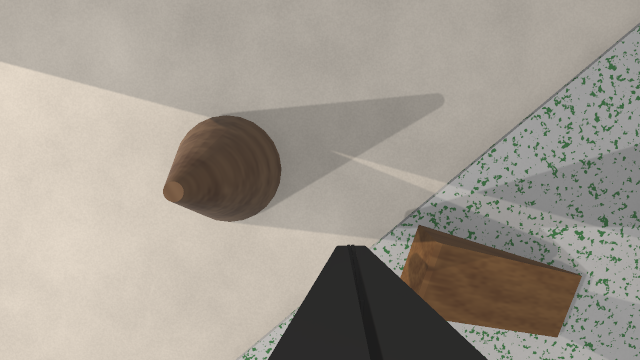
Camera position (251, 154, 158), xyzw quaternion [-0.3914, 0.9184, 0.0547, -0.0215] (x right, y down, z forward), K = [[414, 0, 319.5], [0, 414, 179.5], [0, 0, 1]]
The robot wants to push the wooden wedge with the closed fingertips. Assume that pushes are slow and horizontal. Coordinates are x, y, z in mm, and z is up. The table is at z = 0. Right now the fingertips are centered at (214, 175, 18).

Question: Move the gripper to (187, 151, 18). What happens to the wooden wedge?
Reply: It slides, and turns clockwise by about 10° (seen from above).

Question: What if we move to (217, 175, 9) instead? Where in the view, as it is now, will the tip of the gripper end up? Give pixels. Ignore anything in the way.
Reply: (343, 238)

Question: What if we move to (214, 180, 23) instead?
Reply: (341, 264)

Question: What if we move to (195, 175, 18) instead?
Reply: (389, 290)

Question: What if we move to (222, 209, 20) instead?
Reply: (263, 303)

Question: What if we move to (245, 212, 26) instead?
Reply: (205, 268)

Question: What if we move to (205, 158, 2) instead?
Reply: (395, 227)
